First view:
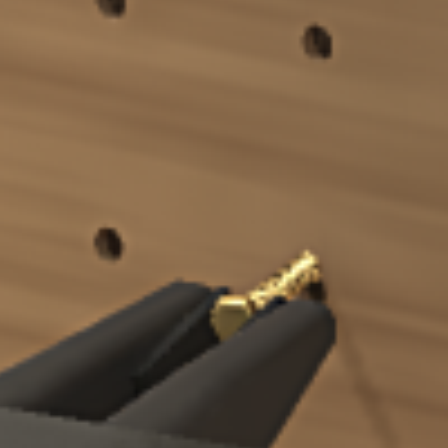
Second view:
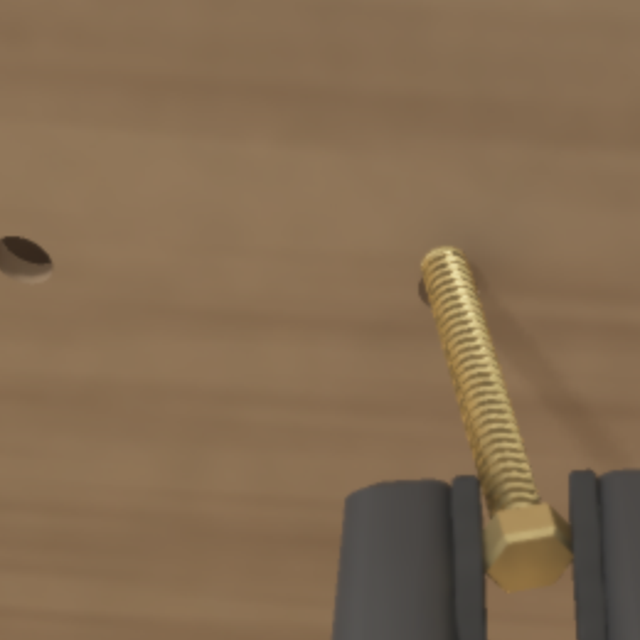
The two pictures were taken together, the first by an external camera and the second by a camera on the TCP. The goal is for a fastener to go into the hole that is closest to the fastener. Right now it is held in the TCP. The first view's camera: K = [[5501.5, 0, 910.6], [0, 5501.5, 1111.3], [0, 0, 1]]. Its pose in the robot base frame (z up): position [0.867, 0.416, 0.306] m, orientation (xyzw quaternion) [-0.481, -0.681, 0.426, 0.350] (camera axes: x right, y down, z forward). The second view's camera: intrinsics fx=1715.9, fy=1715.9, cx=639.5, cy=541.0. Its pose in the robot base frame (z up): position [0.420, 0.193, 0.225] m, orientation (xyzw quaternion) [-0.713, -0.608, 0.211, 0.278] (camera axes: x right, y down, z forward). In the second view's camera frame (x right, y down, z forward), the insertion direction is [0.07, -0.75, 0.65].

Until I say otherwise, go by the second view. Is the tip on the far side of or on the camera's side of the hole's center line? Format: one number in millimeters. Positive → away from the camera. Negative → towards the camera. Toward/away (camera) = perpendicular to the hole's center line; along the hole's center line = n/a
-2.8
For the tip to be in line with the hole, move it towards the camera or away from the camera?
away
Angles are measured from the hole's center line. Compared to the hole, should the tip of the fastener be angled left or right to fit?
Right.
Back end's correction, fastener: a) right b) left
b
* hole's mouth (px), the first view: (311, 292)
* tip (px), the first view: (308, 266)
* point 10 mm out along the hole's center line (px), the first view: (253, 310)
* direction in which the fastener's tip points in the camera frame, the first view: [0.21, -0.37, 0.91]
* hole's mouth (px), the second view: (448, 292)
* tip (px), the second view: (443, 263)
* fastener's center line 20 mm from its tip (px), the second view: (511, 496)
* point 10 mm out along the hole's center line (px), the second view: (424, 403)
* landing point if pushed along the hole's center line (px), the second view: (445, 257)
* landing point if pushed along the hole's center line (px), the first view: (311, 266)
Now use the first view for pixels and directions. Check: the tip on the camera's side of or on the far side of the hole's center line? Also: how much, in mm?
camera's side, 1.1 mm
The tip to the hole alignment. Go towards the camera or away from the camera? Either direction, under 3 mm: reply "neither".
neither
